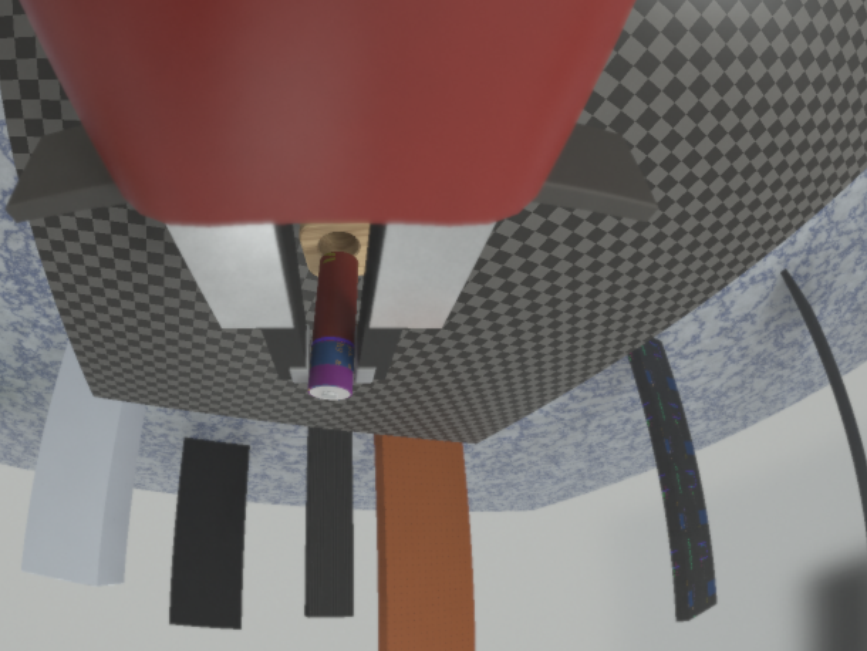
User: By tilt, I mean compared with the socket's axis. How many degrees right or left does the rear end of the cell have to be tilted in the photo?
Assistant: 4° right.

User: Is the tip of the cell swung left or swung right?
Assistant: It's swung right.

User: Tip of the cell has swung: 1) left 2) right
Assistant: 2

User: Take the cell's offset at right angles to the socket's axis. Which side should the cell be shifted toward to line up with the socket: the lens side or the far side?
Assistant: the lens side

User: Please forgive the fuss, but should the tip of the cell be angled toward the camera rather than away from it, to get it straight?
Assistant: No

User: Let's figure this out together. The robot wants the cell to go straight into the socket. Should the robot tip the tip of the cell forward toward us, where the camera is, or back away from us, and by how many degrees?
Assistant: Back away from us, 6 degrees.

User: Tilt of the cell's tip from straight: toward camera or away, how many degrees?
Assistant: Toward, 6°
